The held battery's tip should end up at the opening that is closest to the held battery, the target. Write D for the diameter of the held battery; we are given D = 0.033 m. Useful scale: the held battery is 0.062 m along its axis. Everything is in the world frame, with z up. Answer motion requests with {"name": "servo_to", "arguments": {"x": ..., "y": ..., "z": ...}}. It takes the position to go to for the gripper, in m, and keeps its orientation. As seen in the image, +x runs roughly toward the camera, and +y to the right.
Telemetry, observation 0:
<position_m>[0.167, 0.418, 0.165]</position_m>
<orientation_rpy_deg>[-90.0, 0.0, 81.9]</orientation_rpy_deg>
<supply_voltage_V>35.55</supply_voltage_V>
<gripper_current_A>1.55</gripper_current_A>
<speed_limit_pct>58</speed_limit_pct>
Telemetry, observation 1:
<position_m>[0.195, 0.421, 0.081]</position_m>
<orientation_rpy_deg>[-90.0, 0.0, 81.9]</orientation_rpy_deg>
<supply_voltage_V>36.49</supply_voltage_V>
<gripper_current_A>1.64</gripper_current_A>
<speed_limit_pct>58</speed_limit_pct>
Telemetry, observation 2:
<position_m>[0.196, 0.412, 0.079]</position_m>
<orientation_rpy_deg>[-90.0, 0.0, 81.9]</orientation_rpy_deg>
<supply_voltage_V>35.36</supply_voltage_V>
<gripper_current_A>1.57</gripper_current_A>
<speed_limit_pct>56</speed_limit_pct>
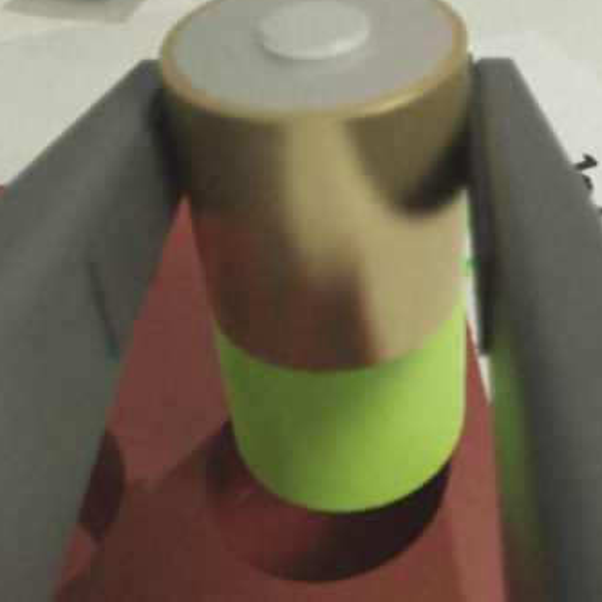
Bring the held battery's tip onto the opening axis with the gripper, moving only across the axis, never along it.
{"name": "servo_to", "arguments": {"x": 0.200, "y": 0.408, "z": 0.079}}

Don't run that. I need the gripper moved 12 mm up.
{"name": "servo_to", "arguments": {"x": 0.196, "y": 0.412, "z": 0.091}}

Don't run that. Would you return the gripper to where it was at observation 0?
{"name": "servo_to", "arguments": {"x": 0.167, "y": 0.418, "z": 0.165}}
